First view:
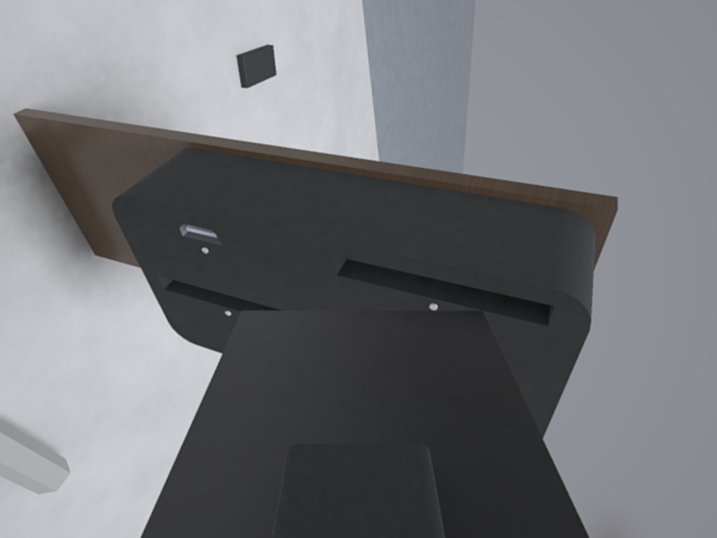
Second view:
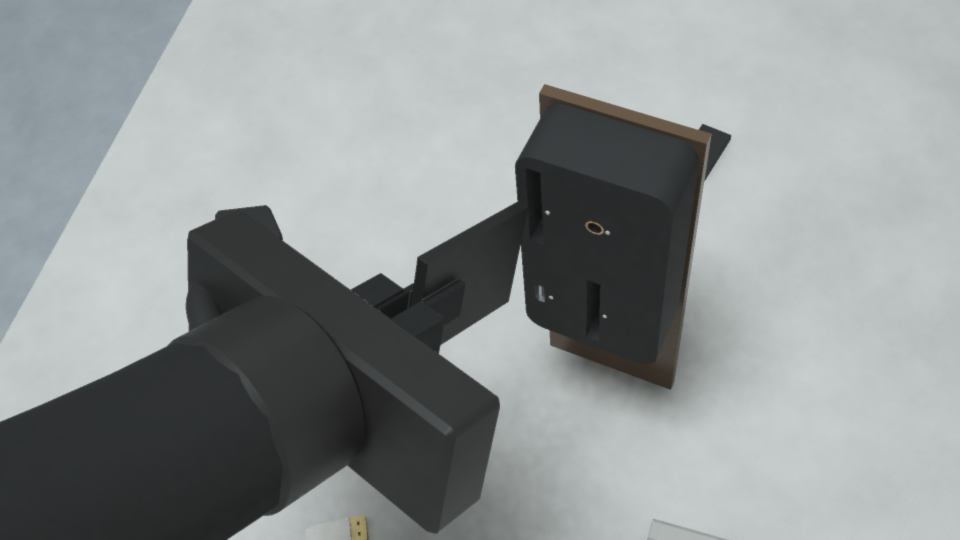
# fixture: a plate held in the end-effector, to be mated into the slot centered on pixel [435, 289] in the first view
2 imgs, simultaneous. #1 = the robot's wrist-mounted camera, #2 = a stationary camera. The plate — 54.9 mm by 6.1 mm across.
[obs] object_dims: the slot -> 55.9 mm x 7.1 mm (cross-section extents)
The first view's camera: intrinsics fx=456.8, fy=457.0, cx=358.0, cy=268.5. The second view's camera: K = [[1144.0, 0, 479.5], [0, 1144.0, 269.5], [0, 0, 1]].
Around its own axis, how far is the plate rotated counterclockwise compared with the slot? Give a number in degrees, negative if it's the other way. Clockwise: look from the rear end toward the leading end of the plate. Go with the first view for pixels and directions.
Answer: 0

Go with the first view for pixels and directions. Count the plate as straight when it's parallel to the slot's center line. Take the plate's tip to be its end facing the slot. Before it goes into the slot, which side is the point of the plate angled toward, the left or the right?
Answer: It's angled toward the left.

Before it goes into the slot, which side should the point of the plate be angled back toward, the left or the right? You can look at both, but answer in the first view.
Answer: It should be angled back toward the right.

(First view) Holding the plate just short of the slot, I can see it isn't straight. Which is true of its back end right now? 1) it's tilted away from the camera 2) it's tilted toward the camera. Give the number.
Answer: 2

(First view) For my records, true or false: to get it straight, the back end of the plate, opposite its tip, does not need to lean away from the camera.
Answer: False

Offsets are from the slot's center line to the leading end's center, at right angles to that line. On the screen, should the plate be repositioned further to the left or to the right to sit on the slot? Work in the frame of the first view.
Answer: It should be repositioned further to the right.

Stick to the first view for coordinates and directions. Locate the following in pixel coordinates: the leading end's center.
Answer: (361, 321)

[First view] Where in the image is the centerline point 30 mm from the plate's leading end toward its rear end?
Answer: (363, 415)

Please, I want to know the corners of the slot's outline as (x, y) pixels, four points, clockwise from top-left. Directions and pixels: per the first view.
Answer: (334, 255), (554, 306), (547, 326), (336, 275)

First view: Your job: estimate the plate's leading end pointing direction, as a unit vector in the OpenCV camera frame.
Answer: [0.00, -0.43, 0.90]

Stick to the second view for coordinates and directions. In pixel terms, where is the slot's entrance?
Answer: (534, 208)

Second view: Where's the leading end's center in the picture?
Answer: (513, 252)

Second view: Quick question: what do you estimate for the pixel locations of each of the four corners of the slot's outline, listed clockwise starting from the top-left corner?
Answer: (525, 167), (540, 172), (543, 245), (530, 240)

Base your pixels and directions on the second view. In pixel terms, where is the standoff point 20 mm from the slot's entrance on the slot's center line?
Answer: (517, 241)

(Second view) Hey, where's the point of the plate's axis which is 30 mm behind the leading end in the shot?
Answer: (470, 278)

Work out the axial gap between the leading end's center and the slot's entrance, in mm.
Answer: 18.7 mm

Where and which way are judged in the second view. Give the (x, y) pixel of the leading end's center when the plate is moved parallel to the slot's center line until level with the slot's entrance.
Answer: (530, 221)

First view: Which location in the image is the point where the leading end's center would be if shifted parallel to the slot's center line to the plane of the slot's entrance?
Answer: (388, 270)

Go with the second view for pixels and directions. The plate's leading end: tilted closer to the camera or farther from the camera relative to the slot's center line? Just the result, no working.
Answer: farther

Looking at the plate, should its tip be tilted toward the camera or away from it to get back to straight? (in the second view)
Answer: toward
